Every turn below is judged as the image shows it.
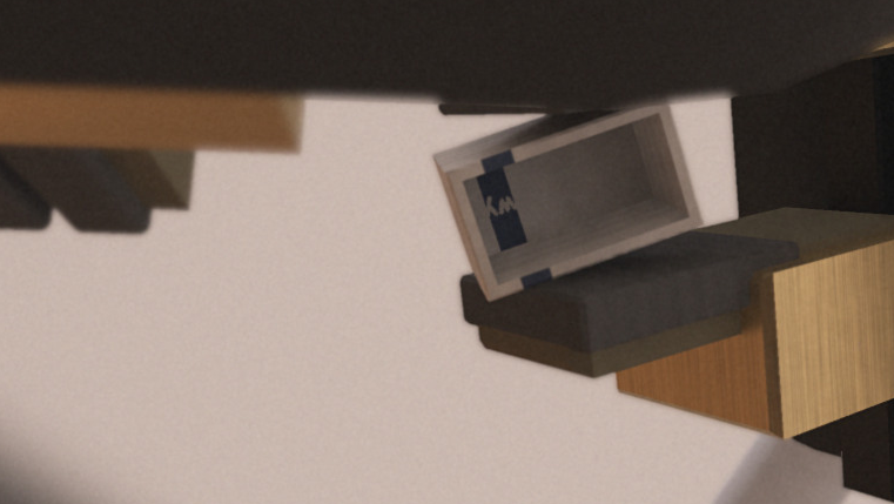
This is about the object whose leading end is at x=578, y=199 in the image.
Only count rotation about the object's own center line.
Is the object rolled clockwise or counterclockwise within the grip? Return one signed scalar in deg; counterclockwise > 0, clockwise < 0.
+12
